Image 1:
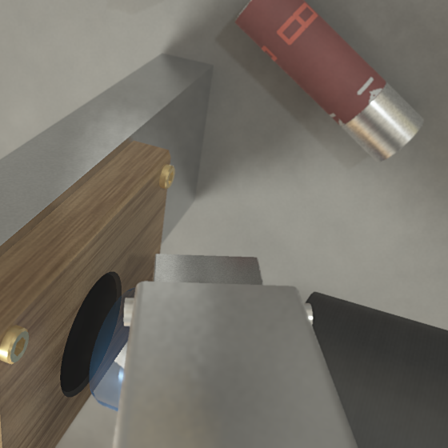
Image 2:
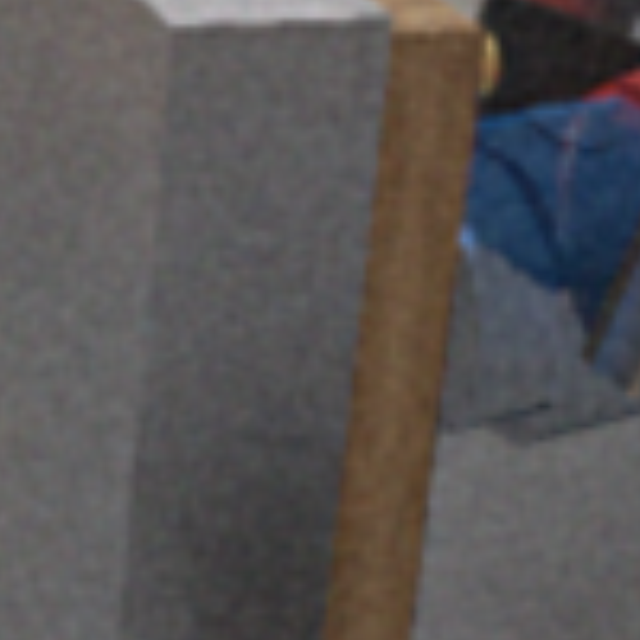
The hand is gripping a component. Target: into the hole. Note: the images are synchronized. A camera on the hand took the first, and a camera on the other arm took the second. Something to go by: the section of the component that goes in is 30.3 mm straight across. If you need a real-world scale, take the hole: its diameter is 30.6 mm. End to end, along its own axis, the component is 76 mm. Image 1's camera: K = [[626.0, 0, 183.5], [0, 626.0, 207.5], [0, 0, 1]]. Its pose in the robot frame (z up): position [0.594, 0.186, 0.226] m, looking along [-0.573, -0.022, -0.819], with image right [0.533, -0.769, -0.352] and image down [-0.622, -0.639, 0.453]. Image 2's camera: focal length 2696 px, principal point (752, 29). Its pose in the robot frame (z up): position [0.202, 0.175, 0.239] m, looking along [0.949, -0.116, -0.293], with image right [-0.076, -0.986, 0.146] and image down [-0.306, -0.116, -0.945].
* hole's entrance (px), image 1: (93, 333)
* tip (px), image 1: (120, 343)
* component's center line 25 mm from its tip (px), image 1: (213, 376)
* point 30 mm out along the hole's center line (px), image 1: (205, 373)
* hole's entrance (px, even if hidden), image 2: (350, 307)
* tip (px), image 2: (413, 300)
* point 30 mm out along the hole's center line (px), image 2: (592, 281)
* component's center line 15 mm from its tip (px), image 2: (529, 274)
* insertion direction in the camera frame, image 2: [-0.84, 0.04, -0.55]
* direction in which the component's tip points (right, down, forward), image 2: [-0.80, 0.14, -0.58]
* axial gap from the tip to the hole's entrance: 0.008 m
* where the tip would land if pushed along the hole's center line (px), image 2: (350, 307)
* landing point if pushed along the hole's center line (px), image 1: (93, 333)

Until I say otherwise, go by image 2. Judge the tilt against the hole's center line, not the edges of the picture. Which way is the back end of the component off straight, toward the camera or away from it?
Away from the camera, by 2.0°.

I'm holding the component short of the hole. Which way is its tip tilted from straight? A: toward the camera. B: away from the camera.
A

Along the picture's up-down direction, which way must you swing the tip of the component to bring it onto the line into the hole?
Upward
